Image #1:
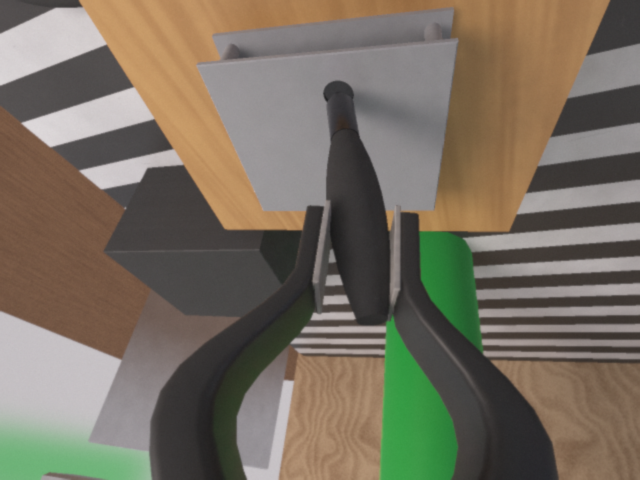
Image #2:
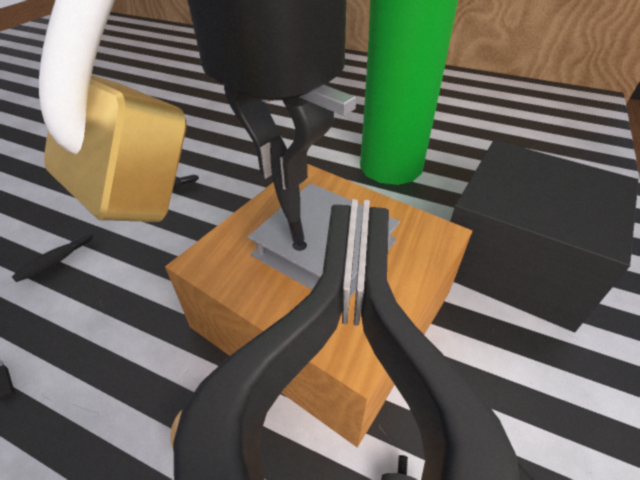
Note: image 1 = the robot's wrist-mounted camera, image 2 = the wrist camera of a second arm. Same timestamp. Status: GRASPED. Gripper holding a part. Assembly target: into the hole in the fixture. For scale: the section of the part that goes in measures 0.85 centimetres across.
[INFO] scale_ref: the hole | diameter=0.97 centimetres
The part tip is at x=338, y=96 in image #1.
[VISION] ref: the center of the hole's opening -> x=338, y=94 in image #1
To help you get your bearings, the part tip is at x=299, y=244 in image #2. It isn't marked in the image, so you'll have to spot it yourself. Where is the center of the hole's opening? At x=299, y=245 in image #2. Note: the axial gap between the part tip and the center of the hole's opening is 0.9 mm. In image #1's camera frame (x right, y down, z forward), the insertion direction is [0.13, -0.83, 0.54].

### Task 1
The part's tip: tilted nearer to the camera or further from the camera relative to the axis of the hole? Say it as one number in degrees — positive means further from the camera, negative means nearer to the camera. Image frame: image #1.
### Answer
2
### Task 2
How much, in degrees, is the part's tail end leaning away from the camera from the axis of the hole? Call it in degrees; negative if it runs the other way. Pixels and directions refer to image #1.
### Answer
-2
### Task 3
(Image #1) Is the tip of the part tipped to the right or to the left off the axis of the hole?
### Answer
left
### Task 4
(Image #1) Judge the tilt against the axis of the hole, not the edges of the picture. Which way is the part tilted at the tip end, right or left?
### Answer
Left
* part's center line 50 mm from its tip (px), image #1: x=357, y=223
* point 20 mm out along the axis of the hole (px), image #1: x=331, y=137
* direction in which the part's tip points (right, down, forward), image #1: [-0.06, -0.83, 0.56]
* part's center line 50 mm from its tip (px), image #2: x=284, y=177
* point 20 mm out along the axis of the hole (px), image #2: x=298, y=223
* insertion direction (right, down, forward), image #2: [0.01, 0.71, 0.71]
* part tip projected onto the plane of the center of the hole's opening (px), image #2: x=299, y=245
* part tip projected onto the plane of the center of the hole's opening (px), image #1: x=338, y=94
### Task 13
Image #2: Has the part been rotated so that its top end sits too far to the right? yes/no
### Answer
no
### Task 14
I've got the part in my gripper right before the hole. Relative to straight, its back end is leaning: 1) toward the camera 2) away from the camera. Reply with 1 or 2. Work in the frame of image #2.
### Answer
2
